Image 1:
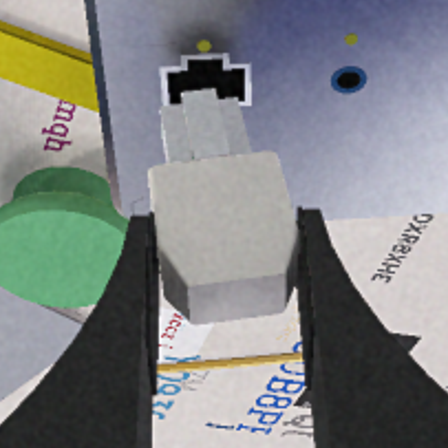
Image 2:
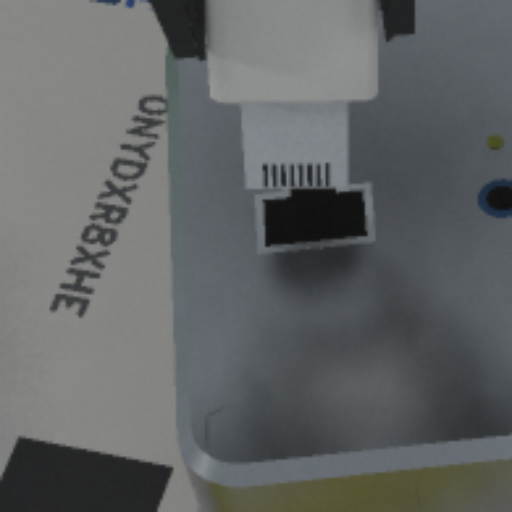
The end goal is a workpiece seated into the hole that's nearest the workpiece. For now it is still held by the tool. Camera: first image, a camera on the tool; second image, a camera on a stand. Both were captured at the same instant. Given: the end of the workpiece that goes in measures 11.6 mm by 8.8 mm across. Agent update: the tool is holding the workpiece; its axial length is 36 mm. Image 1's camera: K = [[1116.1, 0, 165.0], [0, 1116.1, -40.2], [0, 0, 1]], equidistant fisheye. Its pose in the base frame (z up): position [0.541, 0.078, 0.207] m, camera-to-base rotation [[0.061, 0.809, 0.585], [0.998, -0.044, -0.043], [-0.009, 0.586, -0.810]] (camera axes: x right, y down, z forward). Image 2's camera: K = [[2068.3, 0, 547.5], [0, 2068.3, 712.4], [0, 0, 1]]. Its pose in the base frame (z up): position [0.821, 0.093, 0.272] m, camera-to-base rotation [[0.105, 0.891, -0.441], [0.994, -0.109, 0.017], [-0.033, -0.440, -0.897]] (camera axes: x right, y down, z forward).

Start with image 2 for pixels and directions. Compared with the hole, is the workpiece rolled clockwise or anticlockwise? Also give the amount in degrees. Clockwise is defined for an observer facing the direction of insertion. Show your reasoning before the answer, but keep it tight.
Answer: Across its leading end, its midline runs from (244, 169) to (346, 167)
Matched to the hole, that would run from (244, 169) to (346, 167)
So it's rolled about 0°
So: 0 deg

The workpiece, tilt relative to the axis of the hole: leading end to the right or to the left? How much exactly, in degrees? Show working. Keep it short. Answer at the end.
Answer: Leading end at (295, 168)
20 mm back along its center line: (291, 31)
If it were straight, that would be at (269, 41)
The difference has a component of 23.9 px to the right
At about 9.39 px/mm, that's 23.9 / 9.39 = 2.5 mm
Its tail end leans asin(2.5 / 20) = 7° that way, so its leading end points to the left
So: Left, 7 deg

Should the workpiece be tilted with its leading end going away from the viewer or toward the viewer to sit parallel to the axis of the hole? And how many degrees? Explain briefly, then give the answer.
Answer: If it were straight, the workpiece would be seen about 42° from end-on
It's seen about 45° from end-on
Its tail end leans 45 - 42 = 3° away from the viewer, so its leading end points toward the viewer
So: Away, 3 deg
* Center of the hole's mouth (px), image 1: (206, 86)
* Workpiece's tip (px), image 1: (199, 117)
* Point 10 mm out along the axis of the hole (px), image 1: (207, 131)
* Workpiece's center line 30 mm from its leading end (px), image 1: (230, 264)
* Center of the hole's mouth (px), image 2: (314, 218)
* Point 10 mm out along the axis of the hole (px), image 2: (303, 160)
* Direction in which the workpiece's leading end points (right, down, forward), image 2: [-0.08, 0.51, 0.86]
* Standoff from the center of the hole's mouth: 7.8 mm
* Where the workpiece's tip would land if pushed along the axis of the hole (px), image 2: (305, 213)
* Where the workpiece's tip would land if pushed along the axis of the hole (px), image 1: (198, 82)

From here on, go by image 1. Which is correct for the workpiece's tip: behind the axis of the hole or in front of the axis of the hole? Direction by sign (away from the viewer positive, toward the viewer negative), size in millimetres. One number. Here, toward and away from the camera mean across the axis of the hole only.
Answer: -0.9

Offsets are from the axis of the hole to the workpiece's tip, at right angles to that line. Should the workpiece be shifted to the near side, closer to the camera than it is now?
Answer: No
